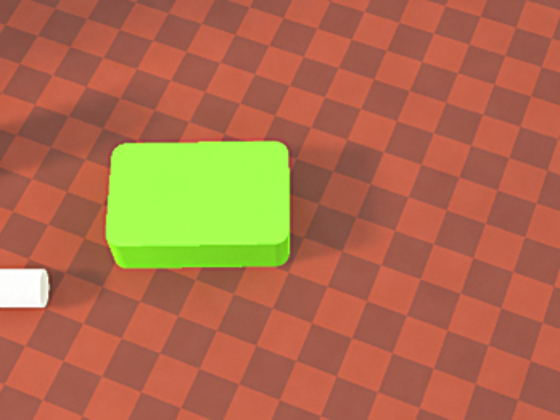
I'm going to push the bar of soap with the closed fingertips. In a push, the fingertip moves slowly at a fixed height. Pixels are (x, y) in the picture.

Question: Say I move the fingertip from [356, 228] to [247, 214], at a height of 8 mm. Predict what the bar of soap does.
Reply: It slides along with almost no turn.
